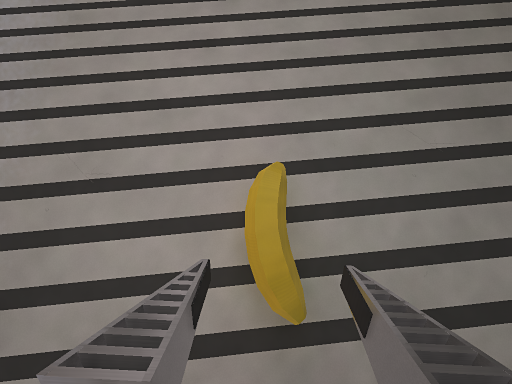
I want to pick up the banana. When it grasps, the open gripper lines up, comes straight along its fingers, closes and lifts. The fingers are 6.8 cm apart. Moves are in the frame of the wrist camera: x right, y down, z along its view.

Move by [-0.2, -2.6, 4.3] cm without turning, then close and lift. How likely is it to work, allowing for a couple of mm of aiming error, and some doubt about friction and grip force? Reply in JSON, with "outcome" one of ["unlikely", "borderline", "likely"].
{"outcome": "borderline"}
